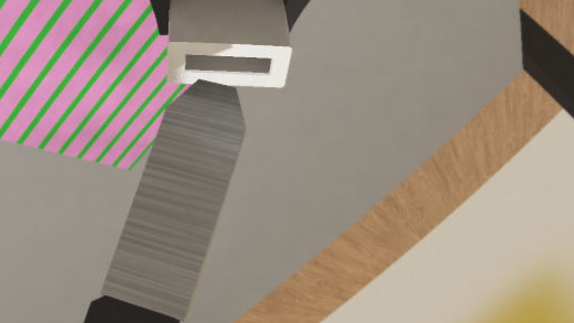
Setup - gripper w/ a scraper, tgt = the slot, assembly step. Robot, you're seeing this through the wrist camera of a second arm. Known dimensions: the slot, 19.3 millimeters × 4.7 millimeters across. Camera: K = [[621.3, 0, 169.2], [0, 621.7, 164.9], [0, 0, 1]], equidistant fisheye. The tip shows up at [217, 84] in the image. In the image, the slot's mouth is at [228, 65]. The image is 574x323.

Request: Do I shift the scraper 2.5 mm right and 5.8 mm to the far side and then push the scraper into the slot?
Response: Not yet. Swing the scraper's back end 19 deg right and 19 deg to the near side, pivoting on its tip. Roll it 8 deg clockwise, as seen from its back end. Then make that move, and guide it straight in.
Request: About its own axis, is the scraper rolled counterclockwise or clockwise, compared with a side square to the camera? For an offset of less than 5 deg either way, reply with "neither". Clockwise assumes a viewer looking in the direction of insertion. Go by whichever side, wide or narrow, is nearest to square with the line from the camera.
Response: counterclockwise
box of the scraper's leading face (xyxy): [198, 78, 236, 89]
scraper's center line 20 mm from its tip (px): [187, 173]
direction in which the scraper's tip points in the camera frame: [0.31, -0.91, 0.28]
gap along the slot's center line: 11.7 mm
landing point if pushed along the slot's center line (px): [216, 46]
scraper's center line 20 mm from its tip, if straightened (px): [219, 161]
